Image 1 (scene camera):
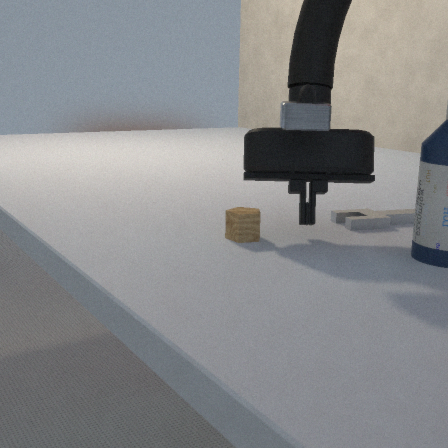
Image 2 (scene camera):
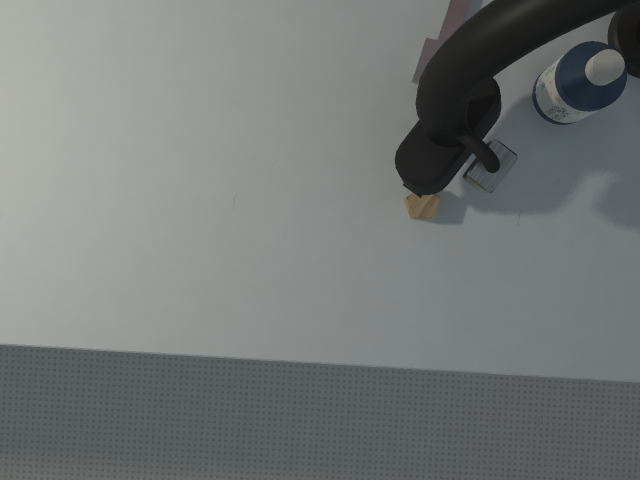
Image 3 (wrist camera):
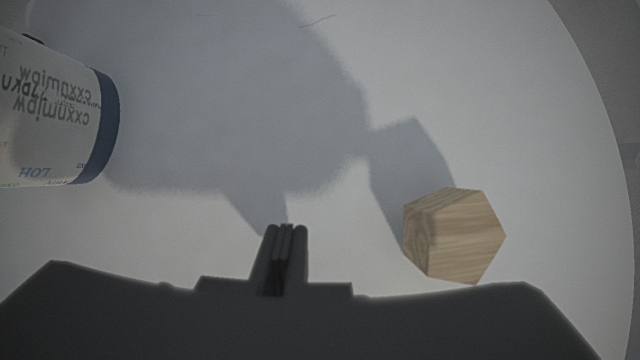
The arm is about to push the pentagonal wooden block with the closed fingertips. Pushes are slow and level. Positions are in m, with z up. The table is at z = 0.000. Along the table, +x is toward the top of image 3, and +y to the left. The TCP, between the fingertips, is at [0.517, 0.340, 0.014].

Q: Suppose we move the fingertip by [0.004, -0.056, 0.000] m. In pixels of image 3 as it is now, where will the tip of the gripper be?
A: [439, 234]

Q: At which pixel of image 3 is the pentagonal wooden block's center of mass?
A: [449, 233]

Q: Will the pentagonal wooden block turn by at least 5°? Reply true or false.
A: false

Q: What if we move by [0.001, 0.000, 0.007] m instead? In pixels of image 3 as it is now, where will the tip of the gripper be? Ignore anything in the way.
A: [285, 254]

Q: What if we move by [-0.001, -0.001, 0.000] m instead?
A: [290, 251]
